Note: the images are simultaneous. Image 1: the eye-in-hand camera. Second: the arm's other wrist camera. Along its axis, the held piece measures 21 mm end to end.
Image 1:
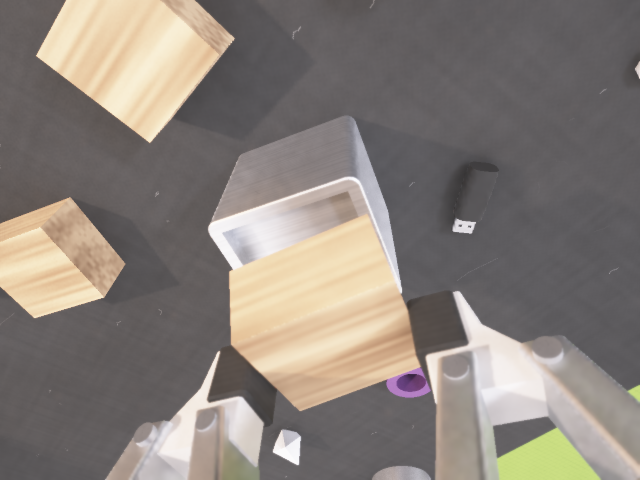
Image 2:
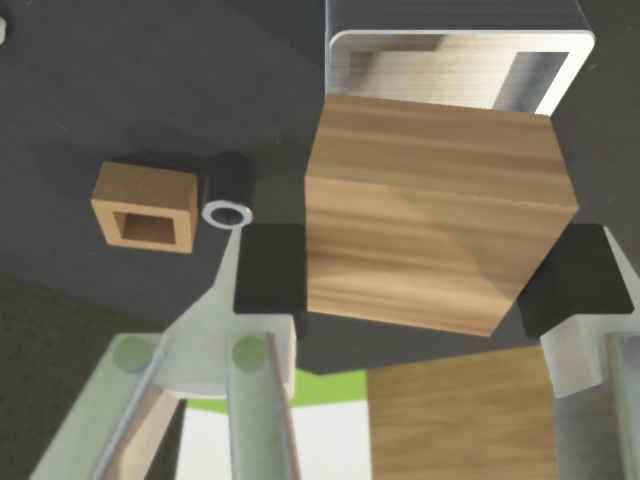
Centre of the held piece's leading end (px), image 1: (323, 286)
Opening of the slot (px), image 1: (309, 263)
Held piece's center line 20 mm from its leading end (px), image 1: (339, 351)
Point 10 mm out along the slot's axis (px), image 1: (307, 286)
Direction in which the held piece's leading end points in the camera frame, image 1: [-0.18, -0.65, 0.74]
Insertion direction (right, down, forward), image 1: [0.03, -0.58, 0.81]
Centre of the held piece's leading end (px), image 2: (415, 184)
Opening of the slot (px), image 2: (434, 130)
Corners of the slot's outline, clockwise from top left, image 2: (350, 51), (570, 51), (492, 185), (340, 185)
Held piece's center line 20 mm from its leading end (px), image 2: (413, 265)
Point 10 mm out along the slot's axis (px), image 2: (441, 168)
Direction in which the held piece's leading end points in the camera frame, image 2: [0.15, -0.76, 0.63]
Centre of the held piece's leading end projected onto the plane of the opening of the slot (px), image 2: (408, 134)
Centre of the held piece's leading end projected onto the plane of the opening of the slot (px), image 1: (324, 255)
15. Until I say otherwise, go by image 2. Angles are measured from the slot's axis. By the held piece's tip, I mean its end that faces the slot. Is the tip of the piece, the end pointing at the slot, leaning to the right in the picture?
Yes
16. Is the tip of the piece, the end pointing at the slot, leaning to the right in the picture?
Yes
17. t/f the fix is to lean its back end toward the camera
false
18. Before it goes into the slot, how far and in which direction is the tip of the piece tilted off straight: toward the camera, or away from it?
12° away from the camera
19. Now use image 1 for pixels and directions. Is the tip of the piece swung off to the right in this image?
No.
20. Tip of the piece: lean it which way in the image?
Right
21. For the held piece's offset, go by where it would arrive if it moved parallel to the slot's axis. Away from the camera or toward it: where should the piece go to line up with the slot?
Away from it
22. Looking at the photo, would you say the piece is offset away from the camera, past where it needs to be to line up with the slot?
No
